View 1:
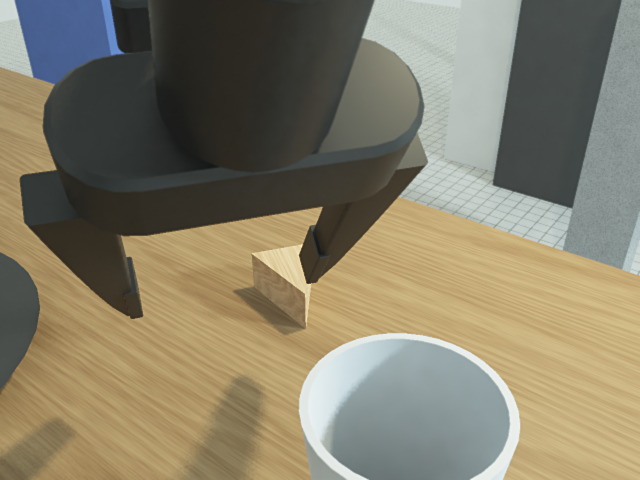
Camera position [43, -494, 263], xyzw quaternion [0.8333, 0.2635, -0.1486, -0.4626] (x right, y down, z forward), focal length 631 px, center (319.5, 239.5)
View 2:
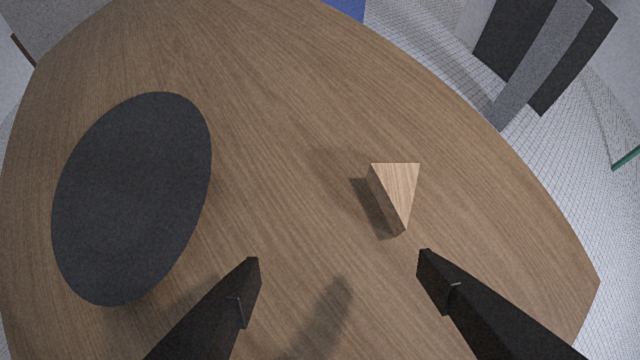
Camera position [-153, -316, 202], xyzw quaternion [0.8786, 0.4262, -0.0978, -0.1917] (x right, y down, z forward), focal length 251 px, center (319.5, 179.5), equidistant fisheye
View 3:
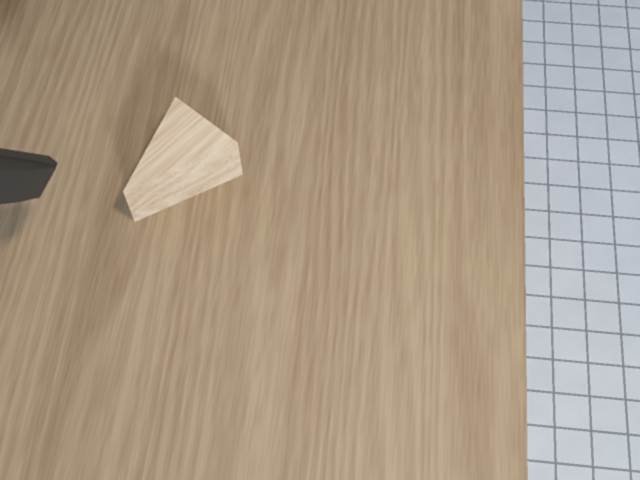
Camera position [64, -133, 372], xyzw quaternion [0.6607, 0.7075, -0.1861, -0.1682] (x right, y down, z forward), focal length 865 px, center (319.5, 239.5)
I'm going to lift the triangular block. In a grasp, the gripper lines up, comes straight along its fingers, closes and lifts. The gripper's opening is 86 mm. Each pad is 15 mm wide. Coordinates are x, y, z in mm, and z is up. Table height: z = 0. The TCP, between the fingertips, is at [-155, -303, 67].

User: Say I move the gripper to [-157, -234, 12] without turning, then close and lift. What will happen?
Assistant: It's held firmly, and lifts cleanly.

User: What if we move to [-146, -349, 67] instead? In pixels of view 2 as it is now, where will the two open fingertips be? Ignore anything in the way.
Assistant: [205, 327] and [363, 332]

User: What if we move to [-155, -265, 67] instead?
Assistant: [315, 230] and [456, 220]
